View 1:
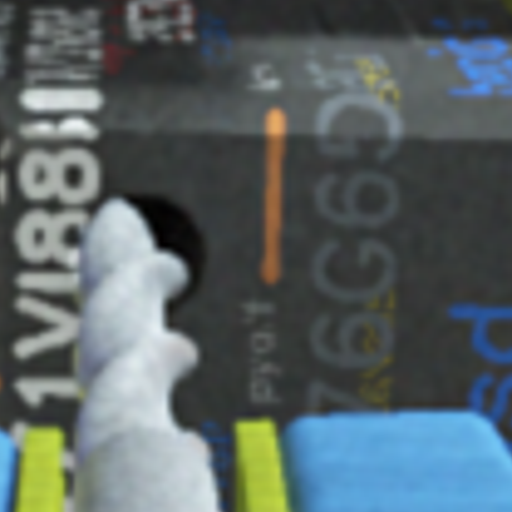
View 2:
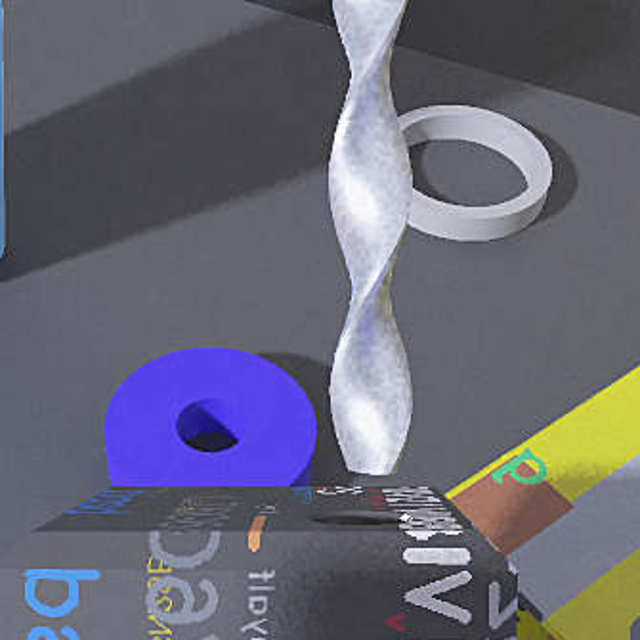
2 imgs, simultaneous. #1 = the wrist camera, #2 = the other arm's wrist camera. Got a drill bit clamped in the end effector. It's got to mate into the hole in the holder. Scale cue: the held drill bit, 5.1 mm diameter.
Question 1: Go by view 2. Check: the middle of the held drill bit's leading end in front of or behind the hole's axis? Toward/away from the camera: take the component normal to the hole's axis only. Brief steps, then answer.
View 2: leading end at (371, 470), hole at (359, 517)
View 1: leading end at (129, 251), hole at (142, 259)
Let g be the gap along the axis, d the offset away from view 2's camera, and s the offset to the right in view 2
s ≈ 0.7 mm
In view 2 it looks 2.9 mm out along the axis: 0.99 g + 0.13 d = 2.9
In view 1 it looks -0.4 mm out along the axis: 0.25 g + 0.96 d - 0.12 s = -0.4
Solving: g = 3.1 mm, d = -1.1 mm
So: in front

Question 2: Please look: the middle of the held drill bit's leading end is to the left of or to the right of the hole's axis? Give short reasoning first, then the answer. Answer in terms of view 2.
Leading end at (371, 470), hole at (359, 517)
Gap along the axis ≈ 3.1 mm
Pushed straight in, it lands at (371, 520)
Its miss has a component of 11.8 px to the right
Scale that way ≈ 15.79 px/mm
Offset = 11.8 / 15.79 = 0.7 mm
So: right
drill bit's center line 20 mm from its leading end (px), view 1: (136, 374)
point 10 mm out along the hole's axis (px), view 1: (145, 316)
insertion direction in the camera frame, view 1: [-0.02, -0.08, 1.00]
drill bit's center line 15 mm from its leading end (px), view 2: (370, 226)
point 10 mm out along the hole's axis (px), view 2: (359, 360)
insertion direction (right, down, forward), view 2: [0.00, 0.99, 0.10]
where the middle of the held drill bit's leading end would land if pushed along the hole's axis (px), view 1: (128, 234)
